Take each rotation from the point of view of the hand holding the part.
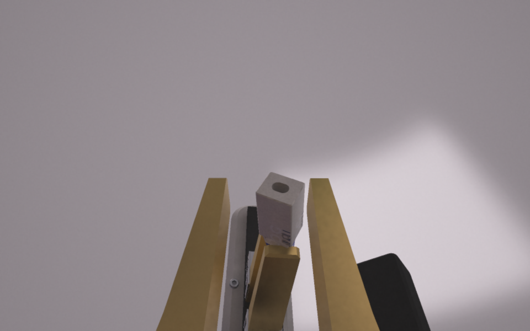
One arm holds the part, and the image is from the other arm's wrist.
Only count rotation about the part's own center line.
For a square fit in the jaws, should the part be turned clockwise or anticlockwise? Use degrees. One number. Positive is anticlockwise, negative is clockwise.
-28
